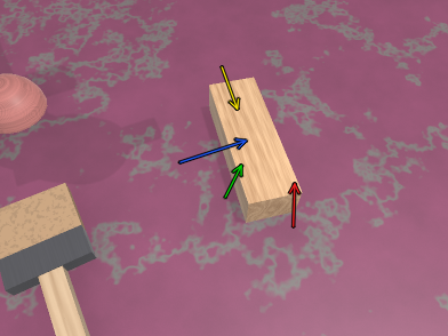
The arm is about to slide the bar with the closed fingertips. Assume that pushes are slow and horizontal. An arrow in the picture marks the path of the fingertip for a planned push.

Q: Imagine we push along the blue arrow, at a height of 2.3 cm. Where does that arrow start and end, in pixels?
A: From (179, 162) to (245, 140)

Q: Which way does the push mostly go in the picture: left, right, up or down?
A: right

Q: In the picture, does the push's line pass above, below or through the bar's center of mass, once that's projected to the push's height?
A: Through it

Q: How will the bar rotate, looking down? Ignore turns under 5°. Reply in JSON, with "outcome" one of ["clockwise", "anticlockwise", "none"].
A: {"outcome": "none"}
